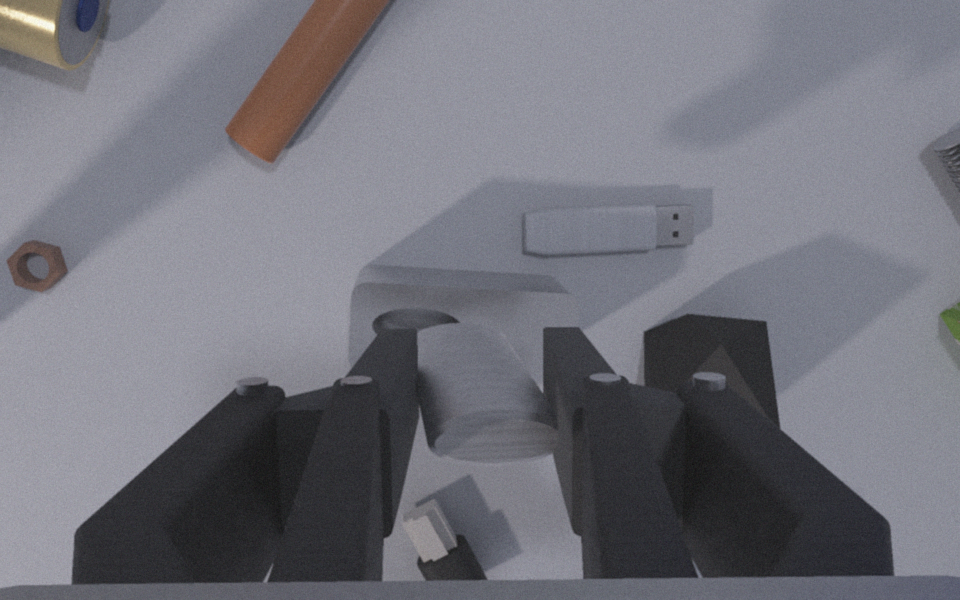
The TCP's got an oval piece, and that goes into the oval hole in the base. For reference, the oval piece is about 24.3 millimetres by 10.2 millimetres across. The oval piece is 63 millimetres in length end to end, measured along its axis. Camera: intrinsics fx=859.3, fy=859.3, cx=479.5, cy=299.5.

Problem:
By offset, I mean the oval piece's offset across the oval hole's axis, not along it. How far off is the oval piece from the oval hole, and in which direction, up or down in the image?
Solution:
2.3 mm up
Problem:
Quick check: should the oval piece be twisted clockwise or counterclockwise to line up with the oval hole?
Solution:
clockwise
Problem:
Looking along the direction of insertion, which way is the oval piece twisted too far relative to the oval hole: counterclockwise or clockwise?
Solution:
counterclockwise
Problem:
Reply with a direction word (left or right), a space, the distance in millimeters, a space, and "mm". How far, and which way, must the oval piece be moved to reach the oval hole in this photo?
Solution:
left 9.0 mm
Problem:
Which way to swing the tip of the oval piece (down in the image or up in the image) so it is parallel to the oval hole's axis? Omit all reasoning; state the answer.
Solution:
Down
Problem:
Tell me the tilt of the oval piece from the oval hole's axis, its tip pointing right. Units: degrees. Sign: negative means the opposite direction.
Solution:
-3.1
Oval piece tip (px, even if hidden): (457, 342)
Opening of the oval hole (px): (417, 327)
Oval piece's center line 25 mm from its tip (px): (470, 373)
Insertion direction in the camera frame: [-0.08, -0.19, 0.98]
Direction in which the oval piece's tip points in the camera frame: [-0.14, -0.21, 0.97]
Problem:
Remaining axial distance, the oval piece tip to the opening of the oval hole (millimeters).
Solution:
Can't tell exactly from nearly end-on: about 10 to 34 mm. A side view would settle it.
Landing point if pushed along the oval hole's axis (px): (451, 318)
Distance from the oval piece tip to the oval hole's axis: 9.3 mm
